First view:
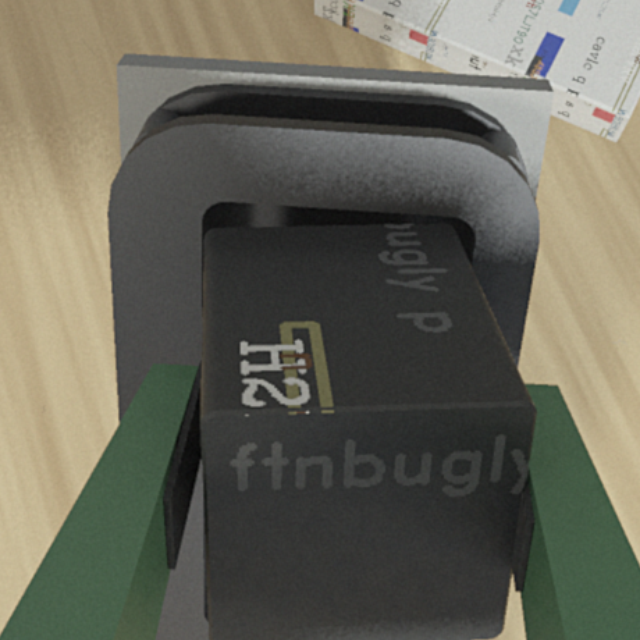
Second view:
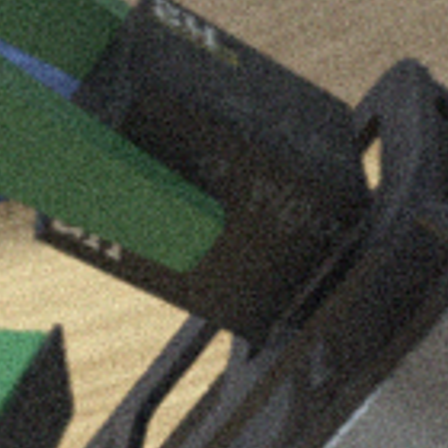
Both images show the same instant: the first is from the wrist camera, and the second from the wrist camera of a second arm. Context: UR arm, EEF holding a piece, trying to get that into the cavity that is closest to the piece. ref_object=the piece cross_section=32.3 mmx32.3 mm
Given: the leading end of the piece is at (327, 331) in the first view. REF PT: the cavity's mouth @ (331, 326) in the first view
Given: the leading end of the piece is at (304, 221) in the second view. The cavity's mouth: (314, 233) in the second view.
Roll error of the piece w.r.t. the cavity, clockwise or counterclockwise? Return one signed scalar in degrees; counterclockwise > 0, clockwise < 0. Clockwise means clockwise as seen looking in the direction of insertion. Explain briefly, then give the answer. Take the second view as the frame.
Across its leading end, its midline runs from (249, 290) to (362, 149)
Matched to the cavity, that would run from (249, 289) to (363, 151)
So it's rolled about 2° counterclockwise
=> +2

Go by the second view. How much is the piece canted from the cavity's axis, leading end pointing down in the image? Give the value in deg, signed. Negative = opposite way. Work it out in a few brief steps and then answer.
Leading end at (304, 221)
30 mm back along its center line: (144, 136)
If it were straight, that would be at (146, 123)
The difference has a component of 11.1 px down in the image
At about 6.45 px/mm, that's 11.1 / 6.45 = 1.7 mm
Its tail end leans asin(1.7 / 30) = 3° that way, so its leading end points up in the image
=> -3

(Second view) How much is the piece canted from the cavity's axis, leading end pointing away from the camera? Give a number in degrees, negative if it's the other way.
+8
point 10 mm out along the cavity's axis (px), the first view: (327, 367)
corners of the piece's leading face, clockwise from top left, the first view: (203, 226), (456, 221), (436, 424), (210, 431)
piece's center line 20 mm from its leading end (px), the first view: (343, 422)
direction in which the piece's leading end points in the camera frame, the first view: [-0.07, -0.48, 0.87]
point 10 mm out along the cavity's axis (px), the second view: (263, 202)
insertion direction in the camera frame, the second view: [0.79, 0.51, 0.33]
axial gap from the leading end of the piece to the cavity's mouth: 2.4 mm
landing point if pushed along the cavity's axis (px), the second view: (317, 229)
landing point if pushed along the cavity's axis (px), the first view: (328, 322)

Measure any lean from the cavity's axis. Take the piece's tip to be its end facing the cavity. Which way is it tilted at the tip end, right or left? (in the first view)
left
